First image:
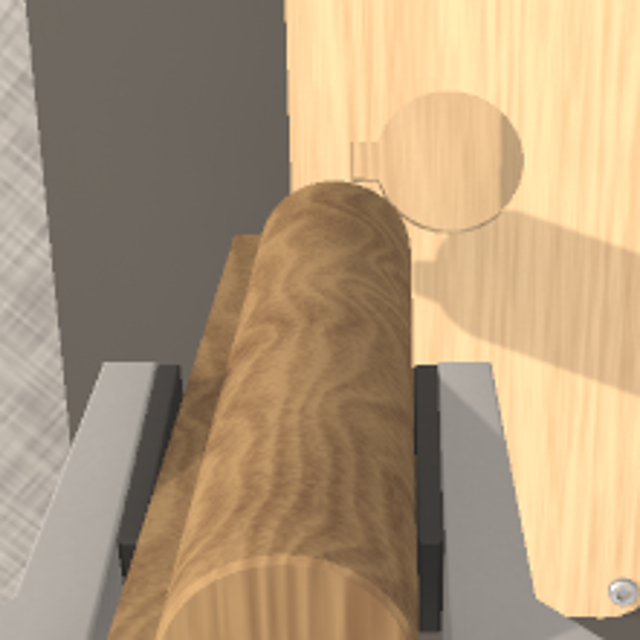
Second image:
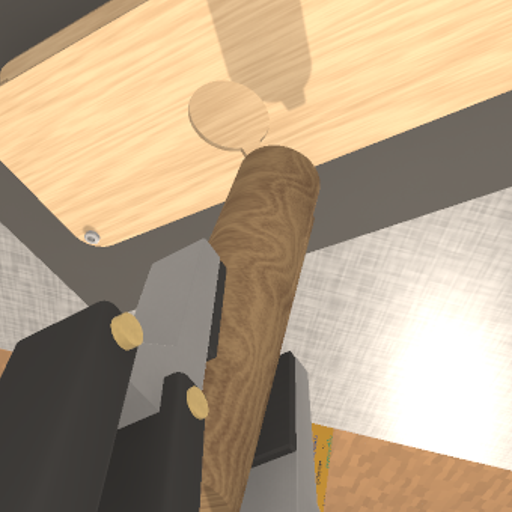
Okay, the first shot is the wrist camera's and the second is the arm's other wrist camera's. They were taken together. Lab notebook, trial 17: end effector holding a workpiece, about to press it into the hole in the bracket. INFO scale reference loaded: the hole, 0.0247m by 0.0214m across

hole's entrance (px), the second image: (228, 117)
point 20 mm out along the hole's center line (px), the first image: (443, 210)
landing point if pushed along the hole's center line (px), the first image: (345, 219)
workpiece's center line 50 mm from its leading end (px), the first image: (315, 425)
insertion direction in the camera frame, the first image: [0.07, -0.38, 0.92]
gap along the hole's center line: 13.0 mm
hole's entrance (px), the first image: (449, 163)
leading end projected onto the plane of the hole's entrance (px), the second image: (287, 149)
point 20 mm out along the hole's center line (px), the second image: (210, 164)
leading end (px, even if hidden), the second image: (279, 179)
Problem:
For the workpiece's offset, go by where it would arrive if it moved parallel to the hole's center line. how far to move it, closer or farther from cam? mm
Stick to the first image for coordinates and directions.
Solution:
closer, 11.6 mm
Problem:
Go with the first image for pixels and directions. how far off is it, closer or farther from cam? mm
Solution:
farther, 11.6 mm
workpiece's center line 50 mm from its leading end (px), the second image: (231, 322)
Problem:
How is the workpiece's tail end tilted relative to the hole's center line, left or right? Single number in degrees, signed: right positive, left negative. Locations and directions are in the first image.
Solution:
4
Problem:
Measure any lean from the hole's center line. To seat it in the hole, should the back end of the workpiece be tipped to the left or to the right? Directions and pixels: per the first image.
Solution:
left
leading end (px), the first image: (335, 251)
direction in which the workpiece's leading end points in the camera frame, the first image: [0.00, -0.38, 0.92]
